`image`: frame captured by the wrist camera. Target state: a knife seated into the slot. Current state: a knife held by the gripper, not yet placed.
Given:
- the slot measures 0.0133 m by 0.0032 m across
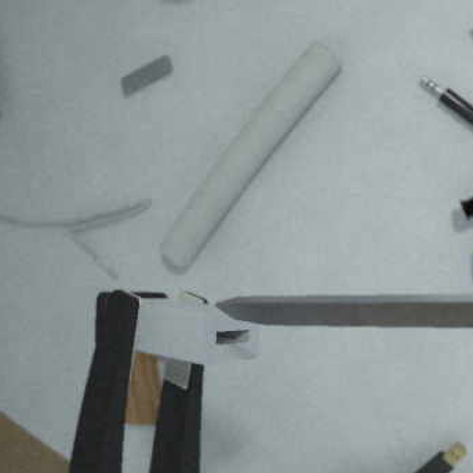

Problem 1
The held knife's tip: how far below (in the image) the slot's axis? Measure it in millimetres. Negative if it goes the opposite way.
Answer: -5.5
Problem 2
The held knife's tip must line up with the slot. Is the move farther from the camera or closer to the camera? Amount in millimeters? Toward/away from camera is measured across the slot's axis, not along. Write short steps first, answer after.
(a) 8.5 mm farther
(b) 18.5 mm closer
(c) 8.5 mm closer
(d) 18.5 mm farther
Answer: Leading end at [224, 311], slot at [233, 337]
Gap along the axis ≈ 11.8 mm
Pushed straight in, it lands at [187, 305]
Its miss has a component of 50.0 px closer to the camera
Scale that way ≈ 2.7 px/mm
Offset = 50.0 / 2.7 = 18.5 mm
Answer: d
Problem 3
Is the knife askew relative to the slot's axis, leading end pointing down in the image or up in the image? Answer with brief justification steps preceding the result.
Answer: Leading end at [224, 311]
50 mm back along its center line: [438, 311]
If it were straight, that would be at [437, 339]
The difference has a component of 27.4 px up in the image
At about 5.55 px/mm, that's 27.4 / 5.55 = 4.9 mm
Its rear end leans asin(4.9 / 50) = 6° that way, so its leading end points down in the image
Answer: down
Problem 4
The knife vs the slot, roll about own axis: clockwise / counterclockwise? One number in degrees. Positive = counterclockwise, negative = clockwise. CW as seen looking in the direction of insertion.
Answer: -25
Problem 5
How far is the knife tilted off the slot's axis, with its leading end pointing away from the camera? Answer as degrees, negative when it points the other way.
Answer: 1
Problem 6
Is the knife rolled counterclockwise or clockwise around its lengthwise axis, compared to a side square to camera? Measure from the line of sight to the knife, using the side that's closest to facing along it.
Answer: clockwise
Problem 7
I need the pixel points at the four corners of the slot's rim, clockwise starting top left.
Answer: [216, 331], [249, 329], [249, 341], [215, 345]
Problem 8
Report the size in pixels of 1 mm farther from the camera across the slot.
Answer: 2.5
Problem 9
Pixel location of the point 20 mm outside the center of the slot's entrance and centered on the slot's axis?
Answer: [297, 347]
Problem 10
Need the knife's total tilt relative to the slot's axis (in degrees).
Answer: 6
